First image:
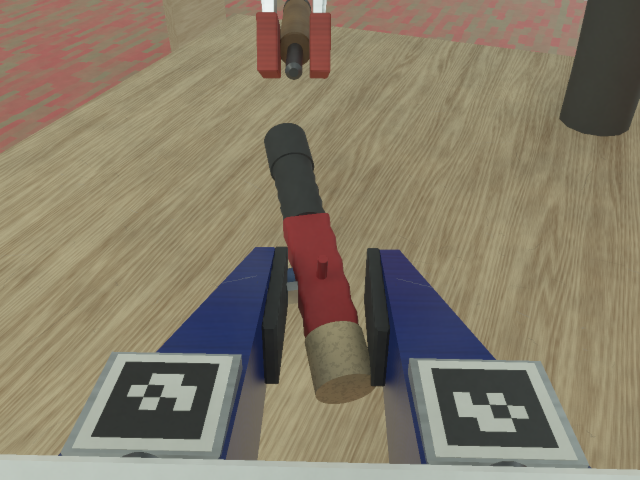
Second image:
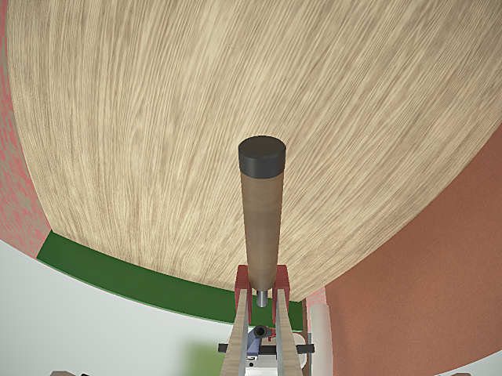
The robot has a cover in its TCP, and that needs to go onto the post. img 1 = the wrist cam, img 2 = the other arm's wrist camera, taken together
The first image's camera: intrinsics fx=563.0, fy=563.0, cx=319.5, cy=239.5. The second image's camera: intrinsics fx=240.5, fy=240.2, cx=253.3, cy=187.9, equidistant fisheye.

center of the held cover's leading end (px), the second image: (260, 331)
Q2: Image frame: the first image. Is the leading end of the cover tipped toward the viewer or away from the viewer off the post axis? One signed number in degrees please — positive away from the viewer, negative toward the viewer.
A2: -15.1
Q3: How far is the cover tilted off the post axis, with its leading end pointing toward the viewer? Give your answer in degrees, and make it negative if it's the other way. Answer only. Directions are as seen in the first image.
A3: 15.1
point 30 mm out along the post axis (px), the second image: (262, 320)
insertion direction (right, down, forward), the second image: [-0.03, -0.78, -0.62]
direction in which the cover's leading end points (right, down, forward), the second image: [-0.21, -0.57, -0.79]
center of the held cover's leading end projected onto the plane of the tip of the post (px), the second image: (260, 303)
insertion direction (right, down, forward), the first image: [-0.02, -0.55, 0.83]
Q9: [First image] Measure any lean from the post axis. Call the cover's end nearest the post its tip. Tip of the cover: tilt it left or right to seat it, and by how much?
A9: Right by 11.5°
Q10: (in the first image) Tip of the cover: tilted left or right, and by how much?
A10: Left by 11.5°
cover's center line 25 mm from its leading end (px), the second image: (265, 332)
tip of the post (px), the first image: (293, 72)
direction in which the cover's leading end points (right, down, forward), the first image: [-0.20, -0.75, 0.63]
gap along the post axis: 55.9 mm
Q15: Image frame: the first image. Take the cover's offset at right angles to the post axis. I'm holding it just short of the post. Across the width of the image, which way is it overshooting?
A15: To the left.
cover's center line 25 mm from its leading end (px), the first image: (302, 209)
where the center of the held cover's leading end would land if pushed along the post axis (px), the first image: (290, 72)
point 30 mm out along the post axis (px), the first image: (291, 103)
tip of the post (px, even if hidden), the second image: (262, 303)
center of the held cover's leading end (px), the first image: (285, 139)
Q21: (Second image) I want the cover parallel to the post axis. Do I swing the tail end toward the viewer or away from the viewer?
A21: toward
